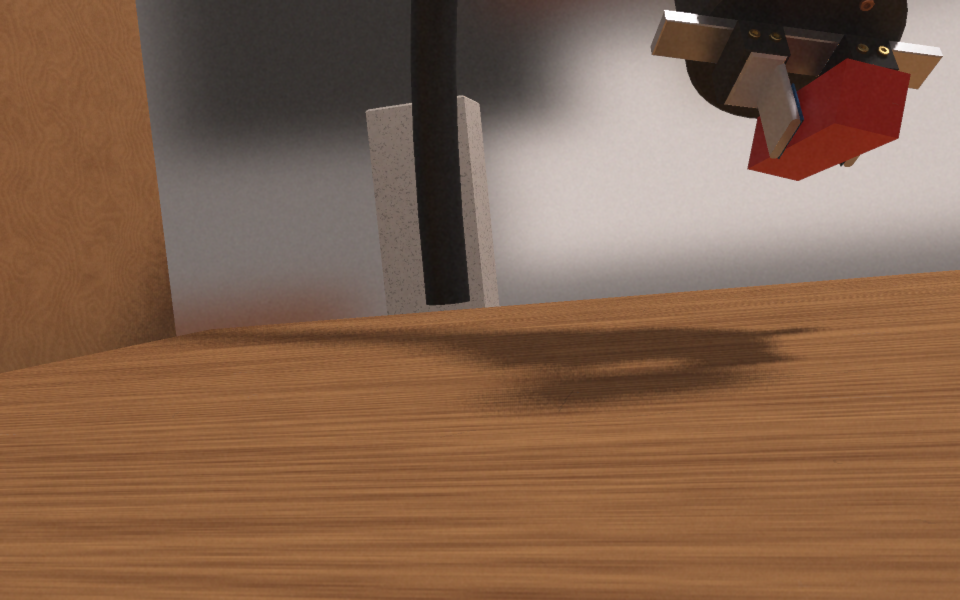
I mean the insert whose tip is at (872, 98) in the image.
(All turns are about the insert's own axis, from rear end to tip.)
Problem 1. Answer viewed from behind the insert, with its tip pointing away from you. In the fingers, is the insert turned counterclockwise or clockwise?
Counterclockwise
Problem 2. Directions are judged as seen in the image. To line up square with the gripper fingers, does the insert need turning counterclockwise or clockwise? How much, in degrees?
Counterclockwise, 7.4 degrees
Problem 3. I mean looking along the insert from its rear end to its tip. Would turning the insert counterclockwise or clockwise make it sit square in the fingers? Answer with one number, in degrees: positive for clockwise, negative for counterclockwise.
+7.4
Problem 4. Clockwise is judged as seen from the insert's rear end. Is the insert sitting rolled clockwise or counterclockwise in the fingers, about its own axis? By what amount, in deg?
Counterclockwise, 7.4 degrees
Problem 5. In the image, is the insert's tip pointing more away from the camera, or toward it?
Toward
